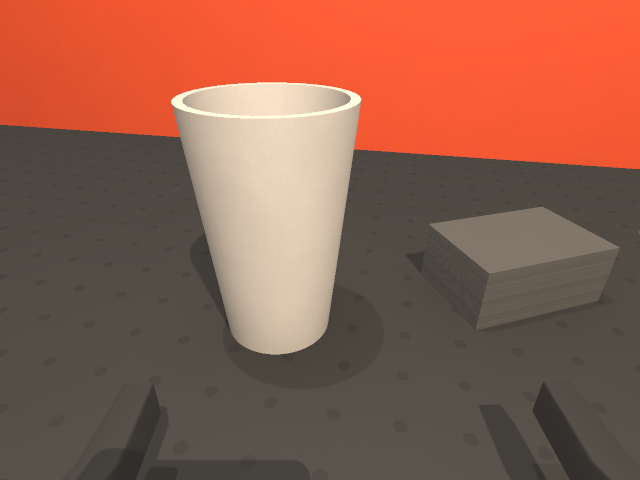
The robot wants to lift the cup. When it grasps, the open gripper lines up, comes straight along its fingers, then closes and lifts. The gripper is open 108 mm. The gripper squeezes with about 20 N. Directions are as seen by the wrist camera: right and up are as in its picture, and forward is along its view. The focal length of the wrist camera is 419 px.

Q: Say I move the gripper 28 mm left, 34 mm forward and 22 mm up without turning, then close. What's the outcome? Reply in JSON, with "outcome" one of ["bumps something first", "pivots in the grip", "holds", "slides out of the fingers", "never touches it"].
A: {"outcome": "never touches it"}

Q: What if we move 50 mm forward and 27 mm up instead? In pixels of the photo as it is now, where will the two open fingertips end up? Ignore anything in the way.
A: (205, 283) and (473, 283)

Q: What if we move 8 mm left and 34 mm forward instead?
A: (171, 363) and (467, 362)

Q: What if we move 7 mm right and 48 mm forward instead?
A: (221, 352) and (491, 351)

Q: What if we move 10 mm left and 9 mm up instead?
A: (122, 367) and (502, 365)
